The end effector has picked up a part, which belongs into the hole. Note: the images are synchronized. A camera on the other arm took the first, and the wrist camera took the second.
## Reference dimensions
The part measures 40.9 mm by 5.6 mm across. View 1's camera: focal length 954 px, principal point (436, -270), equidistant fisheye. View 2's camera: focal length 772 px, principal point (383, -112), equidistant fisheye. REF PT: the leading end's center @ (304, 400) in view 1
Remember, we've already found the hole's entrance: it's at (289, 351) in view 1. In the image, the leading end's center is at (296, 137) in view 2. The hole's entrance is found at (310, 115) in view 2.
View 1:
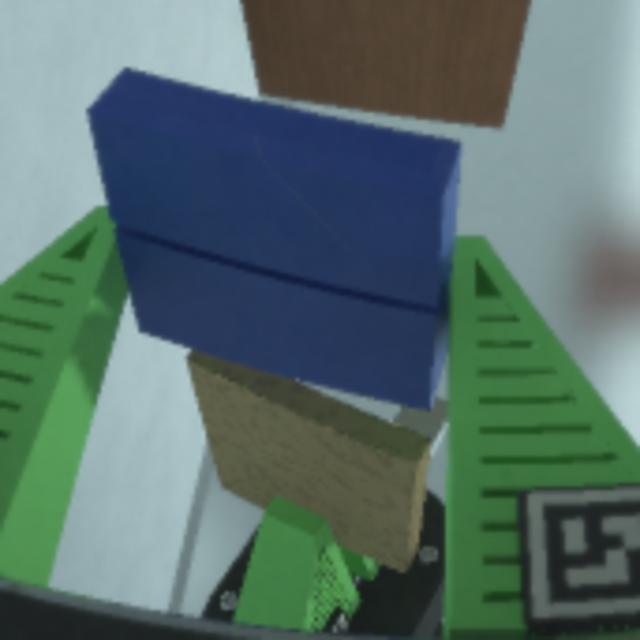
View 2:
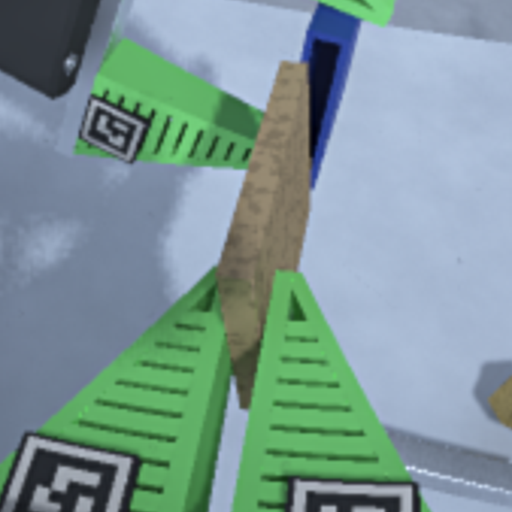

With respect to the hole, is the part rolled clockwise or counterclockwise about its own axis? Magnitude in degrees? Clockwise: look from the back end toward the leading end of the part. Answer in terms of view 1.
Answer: Counterclockwise, 11°
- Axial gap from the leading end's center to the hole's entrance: 11.8 mm
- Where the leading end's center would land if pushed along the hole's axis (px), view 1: (299, 359)
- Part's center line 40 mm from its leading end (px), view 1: (313, 492)
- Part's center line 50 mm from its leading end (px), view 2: (252, 321)
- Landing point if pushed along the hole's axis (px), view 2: (307, 107)
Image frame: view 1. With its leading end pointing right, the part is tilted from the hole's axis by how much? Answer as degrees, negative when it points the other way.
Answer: 0
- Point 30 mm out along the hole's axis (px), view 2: (280, 200)
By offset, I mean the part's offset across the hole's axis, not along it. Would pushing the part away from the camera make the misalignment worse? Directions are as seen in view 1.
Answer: No
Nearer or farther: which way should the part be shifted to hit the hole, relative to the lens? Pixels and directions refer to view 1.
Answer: Farther
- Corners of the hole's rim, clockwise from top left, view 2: (313, 37), (341, 45), (308, 182), (283, 176)
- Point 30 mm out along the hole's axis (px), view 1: (300, 446)
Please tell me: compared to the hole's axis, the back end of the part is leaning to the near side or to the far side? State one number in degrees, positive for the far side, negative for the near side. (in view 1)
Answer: +4
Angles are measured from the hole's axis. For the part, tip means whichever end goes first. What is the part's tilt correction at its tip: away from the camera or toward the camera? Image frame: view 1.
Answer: The tip needs 4° away from the camera.
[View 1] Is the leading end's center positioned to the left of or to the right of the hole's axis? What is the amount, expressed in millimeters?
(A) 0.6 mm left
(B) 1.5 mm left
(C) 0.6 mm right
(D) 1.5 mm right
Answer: D
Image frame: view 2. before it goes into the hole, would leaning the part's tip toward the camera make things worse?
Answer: yes
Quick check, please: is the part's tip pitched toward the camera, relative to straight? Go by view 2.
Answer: Yes
